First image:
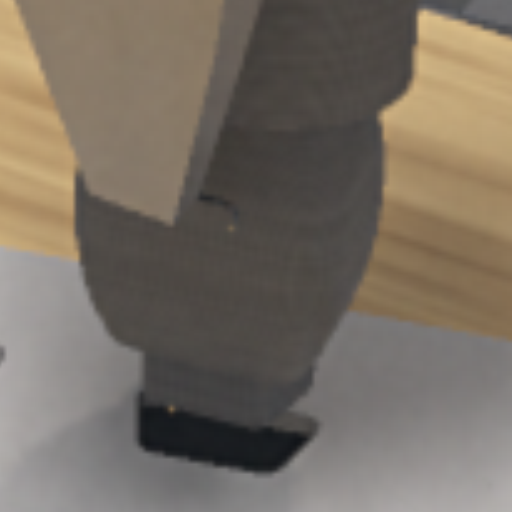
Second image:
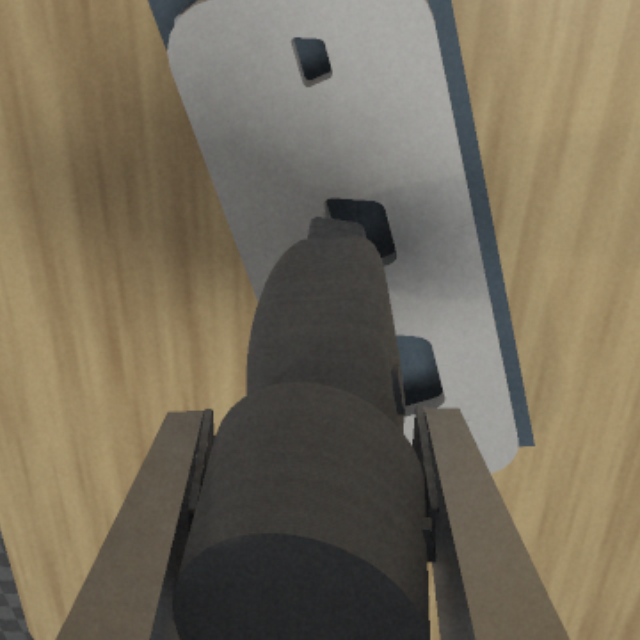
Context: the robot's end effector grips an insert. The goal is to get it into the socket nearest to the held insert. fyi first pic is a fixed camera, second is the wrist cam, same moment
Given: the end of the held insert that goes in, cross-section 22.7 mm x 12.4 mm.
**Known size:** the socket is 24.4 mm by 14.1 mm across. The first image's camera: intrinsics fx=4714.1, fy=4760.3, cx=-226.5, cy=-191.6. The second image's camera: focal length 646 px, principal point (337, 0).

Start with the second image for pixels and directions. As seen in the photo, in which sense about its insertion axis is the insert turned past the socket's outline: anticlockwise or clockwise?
clockwise

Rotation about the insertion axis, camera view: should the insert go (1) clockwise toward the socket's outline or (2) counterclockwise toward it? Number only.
2

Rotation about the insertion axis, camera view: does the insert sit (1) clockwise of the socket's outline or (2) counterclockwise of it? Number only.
1

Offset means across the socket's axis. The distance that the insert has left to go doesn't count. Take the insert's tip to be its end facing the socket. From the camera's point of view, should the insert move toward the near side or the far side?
Toward the near side.

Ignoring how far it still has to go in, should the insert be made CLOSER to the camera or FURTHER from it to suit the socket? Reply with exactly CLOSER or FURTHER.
CLOSER

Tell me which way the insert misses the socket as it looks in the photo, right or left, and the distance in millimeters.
Left, 4.2 millimeters
